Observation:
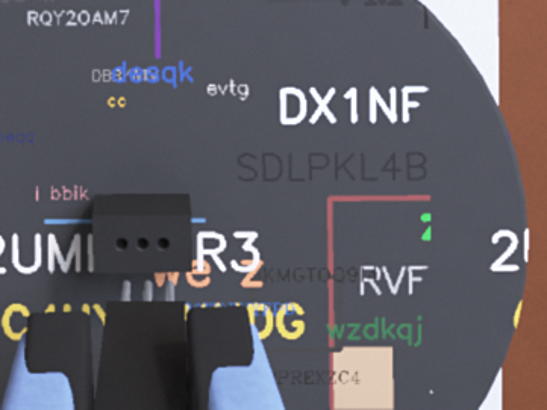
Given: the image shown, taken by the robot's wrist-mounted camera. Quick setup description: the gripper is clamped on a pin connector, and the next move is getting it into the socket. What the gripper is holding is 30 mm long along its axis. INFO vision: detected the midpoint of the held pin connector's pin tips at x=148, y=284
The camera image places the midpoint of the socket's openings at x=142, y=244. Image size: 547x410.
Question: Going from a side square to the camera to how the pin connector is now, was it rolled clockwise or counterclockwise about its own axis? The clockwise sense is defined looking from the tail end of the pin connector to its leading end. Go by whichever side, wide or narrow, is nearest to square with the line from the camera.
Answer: Counterclockwise
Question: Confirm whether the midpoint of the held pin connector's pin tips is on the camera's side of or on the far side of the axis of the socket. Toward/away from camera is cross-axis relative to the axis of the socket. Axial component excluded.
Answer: Far side
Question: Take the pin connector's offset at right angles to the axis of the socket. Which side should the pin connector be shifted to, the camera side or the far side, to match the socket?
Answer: The camera side, 1.9 mm.
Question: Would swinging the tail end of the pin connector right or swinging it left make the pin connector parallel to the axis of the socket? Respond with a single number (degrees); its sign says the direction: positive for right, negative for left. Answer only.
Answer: 1
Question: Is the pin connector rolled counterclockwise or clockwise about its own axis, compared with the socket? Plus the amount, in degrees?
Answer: Counterclockwise, 1 degree
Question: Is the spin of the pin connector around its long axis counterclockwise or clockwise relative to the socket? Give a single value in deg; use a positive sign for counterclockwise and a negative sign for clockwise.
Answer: 1
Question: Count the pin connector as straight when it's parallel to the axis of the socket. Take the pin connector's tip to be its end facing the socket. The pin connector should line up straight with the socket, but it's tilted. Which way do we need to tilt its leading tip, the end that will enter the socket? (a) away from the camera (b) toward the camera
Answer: a
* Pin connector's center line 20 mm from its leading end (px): x=142, y=396
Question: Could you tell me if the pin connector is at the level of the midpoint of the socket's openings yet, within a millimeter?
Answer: No
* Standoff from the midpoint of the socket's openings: 6.7 mm
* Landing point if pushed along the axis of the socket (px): x=148, y=259
